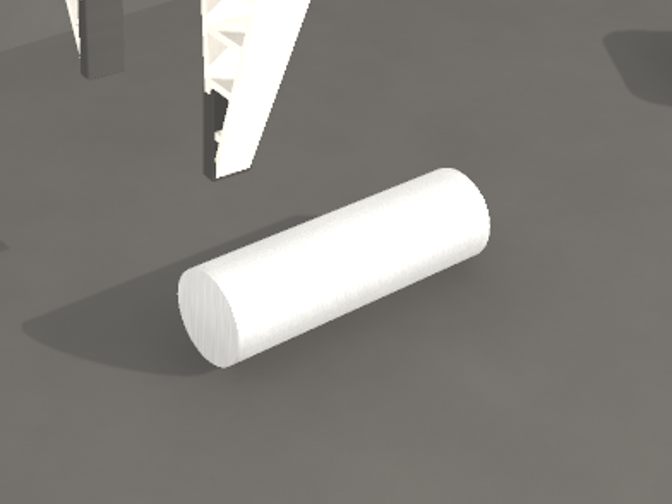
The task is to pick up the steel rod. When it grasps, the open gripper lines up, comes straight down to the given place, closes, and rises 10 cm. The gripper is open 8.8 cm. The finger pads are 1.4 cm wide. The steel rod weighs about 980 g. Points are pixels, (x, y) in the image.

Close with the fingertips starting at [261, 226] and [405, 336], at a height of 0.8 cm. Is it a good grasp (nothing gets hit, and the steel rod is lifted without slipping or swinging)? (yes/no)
yes
